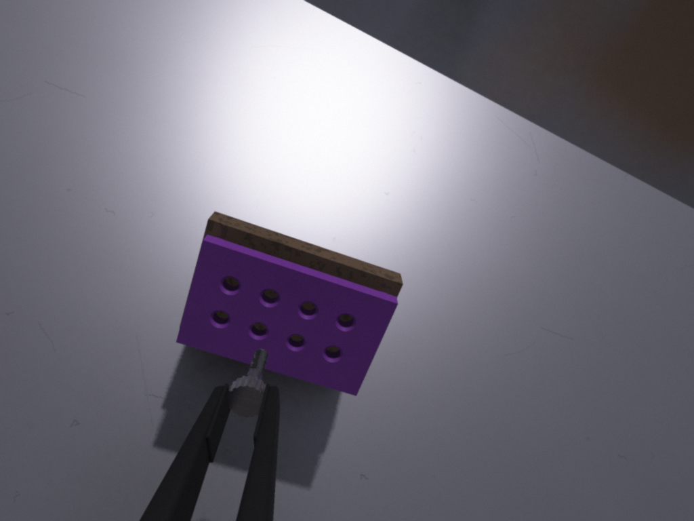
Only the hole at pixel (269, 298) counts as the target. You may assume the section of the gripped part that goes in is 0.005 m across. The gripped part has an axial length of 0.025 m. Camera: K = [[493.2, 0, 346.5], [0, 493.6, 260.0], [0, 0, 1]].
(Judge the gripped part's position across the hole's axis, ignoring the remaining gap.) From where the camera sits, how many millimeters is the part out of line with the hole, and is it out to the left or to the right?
3 mm, to the right
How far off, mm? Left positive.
-3 mm
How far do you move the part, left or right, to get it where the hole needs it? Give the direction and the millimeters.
3 mm left
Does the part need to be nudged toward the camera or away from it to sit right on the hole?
Toward it
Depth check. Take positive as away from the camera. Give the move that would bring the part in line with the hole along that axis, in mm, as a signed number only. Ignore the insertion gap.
-9
